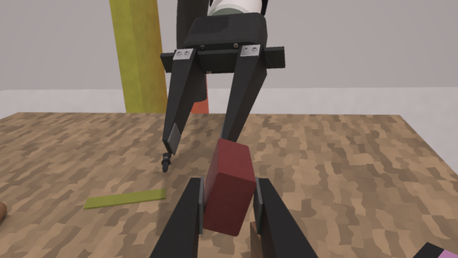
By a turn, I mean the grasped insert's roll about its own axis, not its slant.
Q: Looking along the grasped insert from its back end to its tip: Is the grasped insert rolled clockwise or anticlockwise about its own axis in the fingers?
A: Clockwise
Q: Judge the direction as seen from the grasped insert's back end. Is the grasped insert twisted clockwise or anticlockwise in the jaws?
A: Clockwise
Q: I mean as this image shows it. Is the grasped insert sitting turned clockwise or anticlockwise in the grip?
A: Clockwise
